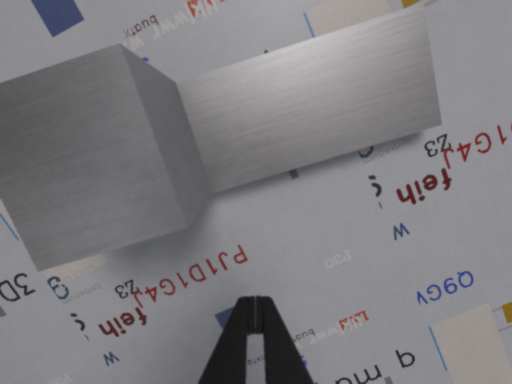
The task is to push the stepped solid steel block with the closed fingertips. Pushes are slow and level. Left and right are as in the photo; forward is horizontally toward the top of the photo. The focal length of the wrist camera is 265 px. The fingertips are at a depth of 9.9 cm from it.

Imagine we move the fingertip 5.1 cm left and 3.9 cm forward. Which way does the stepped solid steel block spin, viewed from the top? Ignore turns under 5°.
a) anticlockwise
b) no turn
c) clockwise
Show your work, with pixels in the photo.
The push goes from (255, 300) to (107, 198).
In the photo, it goes mostly left.
The center of mass is at (192, 139). Projected to the push's height, it's at (171, 140).
The push's line passes below the center of mass.
Pushing left, below the center of mass, turns it clockwise.
Answer: c
